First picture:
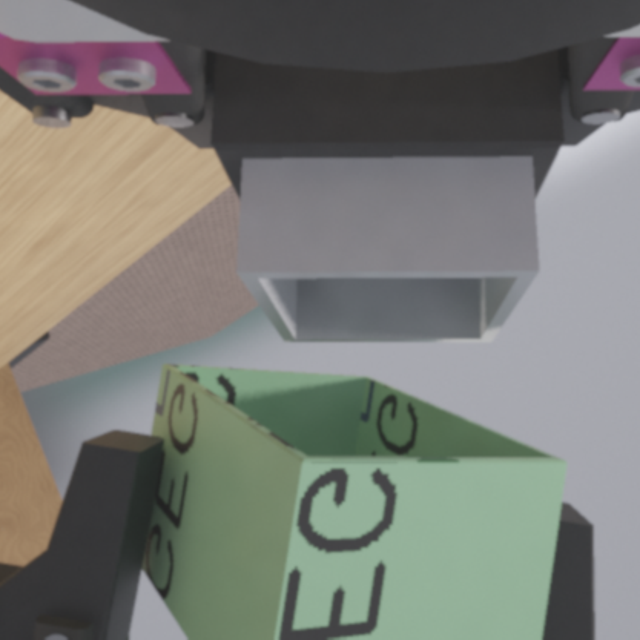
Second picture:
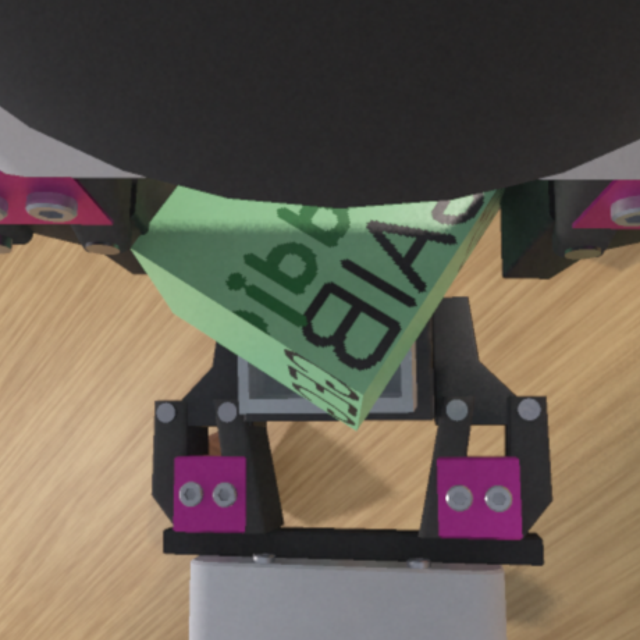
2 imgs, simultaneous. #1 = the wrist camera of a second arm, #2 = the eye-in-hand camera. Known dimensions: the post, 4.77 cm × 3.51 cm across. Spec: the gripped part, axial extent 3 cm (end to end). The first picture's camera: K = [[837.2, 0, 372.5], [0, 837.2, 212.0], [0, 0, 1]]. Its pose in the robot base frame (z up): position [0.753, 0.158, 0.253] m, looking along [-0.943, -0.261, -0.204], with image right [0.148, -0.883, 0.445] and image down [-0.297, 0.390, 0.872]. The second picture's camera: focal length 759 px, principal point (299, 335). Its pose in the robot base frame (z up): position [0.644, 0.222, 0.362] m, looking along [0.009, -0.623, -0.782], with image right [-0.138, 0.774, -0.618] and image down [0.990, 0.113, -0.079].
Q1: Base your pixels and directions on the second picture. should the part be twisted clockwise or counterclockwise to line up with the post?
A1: counterclockwise
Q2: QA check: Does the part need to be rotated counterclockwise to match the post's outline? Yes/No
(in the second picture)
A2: Yes
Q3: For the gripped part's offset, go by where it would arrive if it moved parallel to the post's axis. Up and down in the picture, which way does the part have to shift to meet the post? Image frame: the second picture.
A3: Down
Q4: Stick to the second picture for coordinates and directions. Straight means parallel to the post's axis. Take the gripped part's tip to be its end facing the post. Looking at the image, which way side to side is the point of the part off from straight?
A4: Left
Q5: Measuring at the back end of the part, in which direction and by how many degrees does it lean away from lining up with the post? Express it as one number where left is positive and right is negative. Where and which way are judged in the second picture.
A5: -9°
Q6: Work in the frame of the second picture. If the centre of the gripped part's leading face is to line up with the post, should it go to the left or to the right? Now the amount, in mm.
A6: 6.2 mm left
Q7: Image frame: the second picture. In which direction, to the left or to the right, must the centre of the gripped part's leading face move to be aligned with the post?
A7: Left
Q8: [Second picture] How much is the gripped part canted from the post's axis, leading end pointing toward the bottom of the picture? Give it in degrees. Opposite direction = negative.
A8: 16
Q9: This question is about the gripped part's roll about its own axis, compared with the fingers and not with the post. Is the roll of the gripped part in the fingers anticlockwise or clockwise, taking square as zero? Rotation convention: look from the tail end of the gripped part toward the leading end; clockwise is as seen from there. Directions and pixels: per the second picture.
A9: Clockwise
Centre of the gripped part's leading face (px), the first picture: (344, 407)
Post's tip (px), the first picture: (387, 313)
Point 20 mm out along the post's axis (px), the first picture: (388, 459)
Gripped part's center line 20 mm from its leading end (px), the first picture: (323, 545)
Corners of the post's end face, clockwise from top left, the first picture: (236, 272), (539, 271), (491, 341), (284, 342)
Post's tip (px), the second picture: (320, 293)
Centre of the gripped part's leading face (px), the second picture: (342, 255)
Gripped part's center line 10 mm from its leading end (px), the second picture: (342, 233)
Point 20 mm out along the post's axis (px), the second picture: (300, 286)
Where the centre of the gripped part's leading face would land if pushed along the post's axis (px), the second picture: (351, 262)
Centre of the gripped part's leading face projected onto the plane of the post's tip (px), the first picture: (345, 321)
